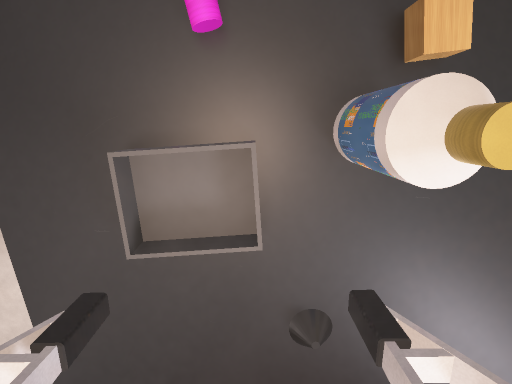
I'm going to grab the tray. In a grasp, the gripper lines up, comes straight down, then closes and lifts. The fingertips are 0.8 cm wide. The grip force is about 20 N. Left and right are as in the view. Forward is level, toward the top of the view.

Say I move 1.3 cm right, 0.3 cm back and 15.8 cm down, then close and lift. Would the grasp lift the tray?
Yes

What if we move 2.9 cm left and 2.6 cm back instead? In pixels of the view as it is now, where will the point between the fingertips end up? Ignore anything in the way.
(162, 356)

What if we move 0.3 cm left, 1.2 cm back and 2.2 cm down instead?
(228, 296)
